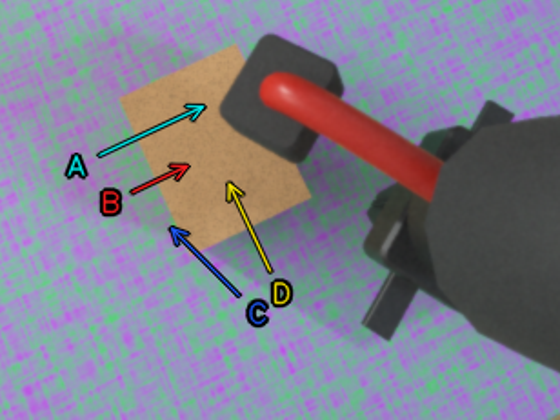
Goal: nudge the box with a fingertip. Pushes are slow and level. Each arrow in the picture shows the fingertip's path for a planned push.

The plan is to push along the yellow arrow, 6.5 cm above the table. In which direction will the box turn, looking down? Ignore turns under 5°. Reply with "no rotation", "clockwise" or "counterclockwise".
no rotation
